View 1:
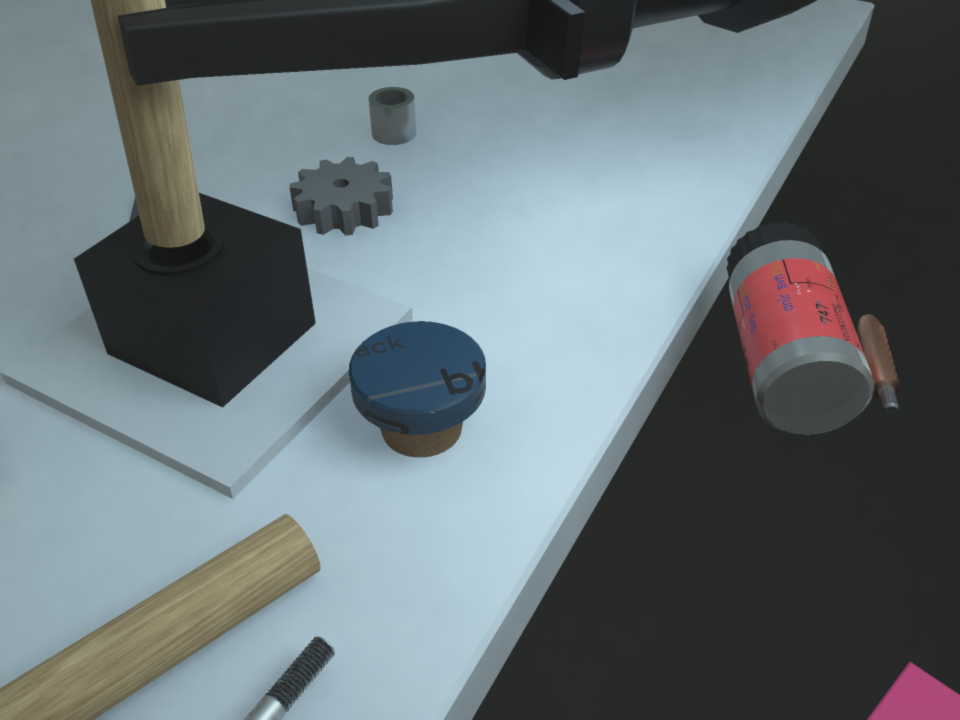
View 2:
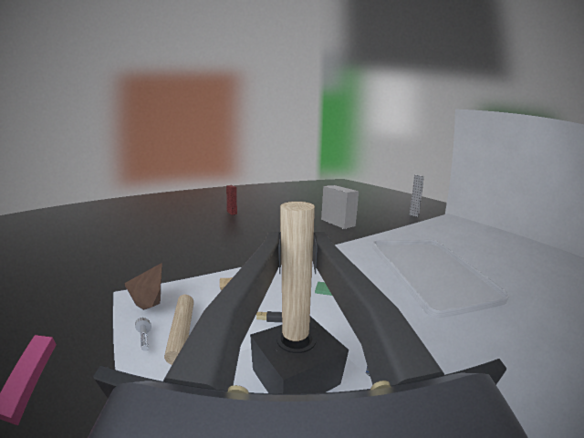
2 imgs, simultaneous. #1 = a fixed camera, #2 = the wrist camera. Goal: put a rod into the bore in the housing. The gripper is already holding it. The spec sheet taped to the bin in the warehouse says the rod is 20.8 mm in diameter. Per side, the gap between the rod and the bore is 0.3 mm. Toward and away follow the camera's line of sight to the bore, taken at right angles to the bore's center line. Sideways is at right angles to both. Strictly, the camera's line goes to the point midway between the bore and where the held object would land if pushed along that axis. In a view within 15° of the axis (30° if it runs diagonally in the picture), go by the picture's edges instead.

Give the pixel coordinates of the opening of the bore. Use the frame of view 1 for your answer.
(178, 245)

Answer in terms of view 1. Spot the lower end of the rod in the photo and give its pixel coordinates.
(174, 230)

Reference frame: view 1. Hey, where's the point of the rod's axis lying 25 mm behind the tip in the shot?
(162, 168)

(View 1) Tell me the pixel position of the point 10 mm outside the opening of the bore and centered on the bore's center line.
(171, 221)

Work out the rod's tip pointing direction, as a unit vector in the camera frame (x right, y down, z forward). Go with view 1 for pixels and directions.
[-0.04, 0.74, 0.67]

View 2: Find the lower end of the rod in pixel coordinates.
(295, 331)

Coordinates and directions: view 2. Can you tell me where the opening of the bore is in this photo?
(296, 338)

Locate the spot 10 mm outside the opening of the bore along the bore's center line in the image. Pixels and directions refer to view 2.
(297, 328)

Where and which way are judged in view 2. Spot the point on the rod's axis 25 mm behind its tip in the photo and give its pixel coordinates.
(296, 307)

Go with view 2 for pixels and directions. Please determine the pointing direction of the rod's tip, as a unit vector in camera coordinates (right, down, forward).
[0.00, 0.95, 0.32]

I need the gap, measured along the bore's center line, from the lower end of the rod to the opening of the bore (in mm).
7

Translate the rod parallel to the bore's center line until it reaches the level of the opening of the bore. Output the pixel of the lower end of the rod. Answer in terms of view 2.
(295, 338)

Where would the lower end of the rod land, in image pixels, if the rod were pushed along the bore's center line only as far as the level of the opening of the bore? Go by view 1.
(178, 246)

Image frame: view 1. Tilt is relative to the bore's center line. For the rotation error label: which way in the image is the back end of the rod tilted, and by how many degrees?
Right, 3°

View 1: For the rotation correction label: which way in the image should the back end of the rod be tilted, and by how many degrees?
Left, 3°

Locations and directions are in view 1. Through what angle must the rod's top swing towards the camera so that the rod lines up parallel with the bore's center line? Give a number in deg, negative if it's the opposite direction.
-1

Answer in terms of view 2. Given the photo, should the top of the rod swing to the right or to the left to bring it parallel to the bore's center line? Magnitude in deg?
2° right

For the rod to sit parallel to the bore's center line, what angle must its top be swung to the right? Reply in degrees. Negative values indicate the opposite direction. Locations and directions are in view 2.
2
